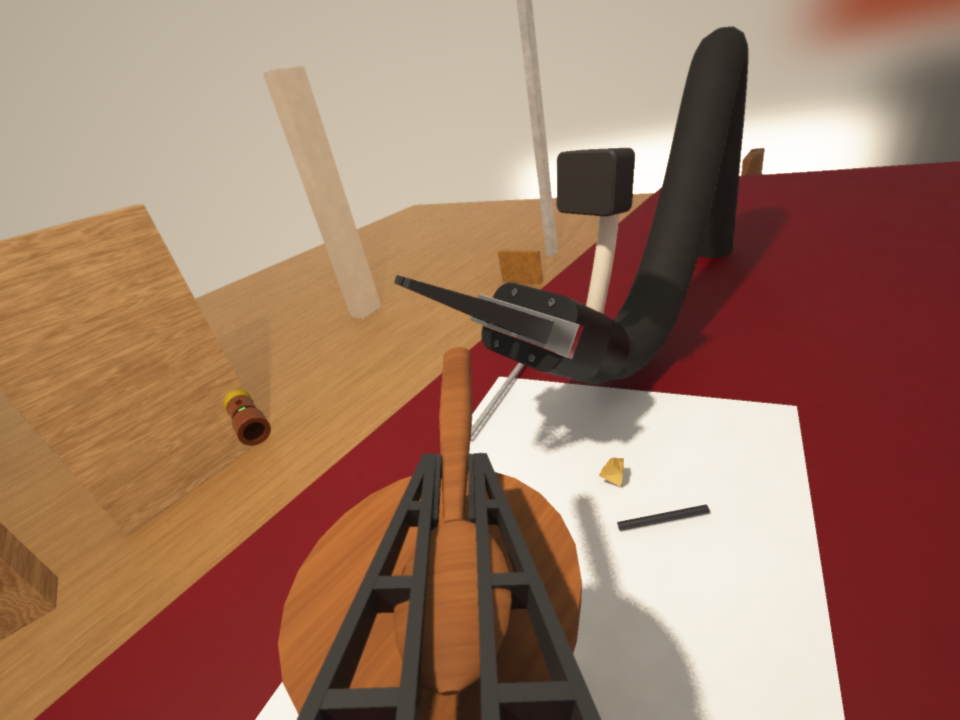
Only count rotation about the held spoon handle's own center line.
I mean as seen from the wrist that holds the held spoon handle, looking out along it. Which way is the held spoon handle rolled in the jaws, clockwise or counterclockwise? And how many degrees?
Counterclockwise, 11°
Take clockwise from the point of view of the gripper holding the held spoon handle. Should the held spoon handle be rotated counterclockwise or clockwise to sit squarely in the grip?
Clockwise
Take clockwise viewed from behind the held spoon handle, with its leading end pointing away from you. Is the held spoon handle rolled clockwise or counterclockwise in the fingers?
Counterclockwise
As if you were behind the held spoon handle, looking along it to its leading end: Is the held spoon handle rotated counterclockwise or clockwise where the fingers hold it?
Counterclockwise
